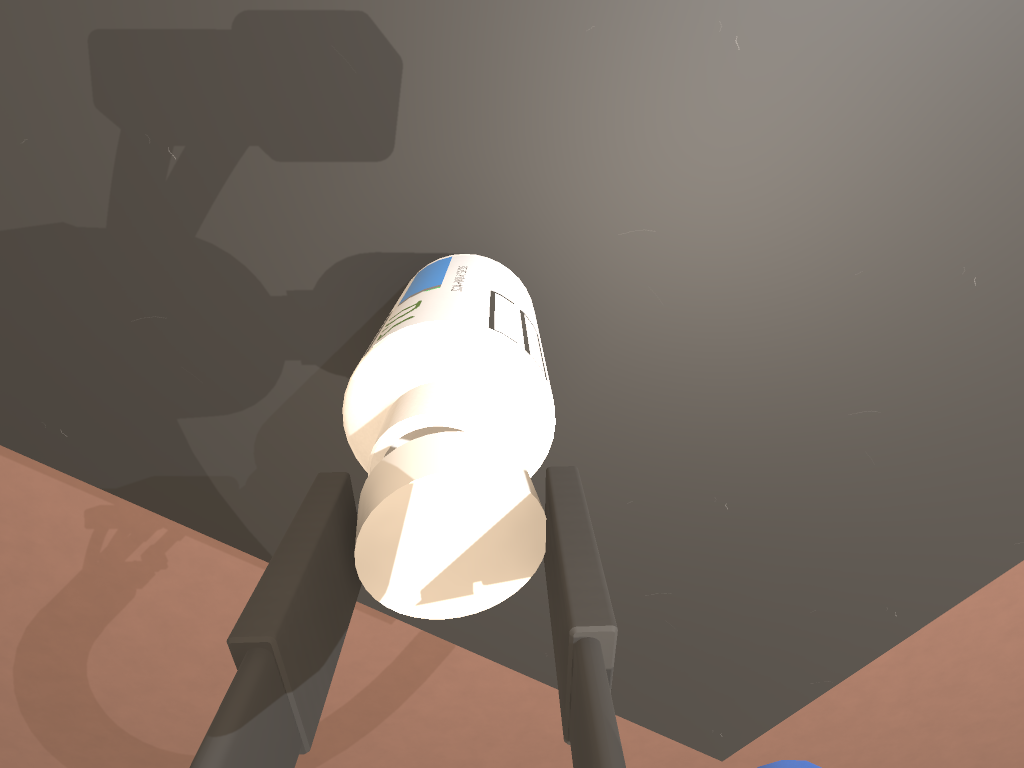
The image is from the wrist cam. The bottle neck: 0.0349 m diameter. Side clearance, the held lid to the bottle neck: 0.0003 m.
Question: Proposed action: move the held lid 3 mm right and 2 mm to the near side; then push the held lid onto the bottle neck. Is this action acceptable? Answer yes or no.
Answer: No. That move goes the wrong way. Tilt the held lid's tail end 11 degrees left, pivoting on its leading end. Shift the held lid 3 mm left and 2 mm to the near side. Then guide it straight on.
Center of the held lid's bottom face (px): (448, 504)
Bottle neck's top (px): (441, 478)
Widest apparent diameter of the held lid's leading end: 174 px
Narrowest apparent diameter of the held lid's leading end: 136 px
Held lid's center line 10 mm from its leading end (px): (453, 534)
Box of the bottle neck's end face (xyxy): [370, 417, 510, 531]
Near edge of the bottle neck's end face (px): (449, 418)
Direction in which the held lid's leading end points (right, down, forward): [-0.21, -0.43, 0.88]
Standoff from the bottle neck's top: 6 mm
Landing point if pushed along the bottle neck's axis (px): (450, 487)
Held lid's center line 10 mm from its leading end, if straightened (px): (444, 535)
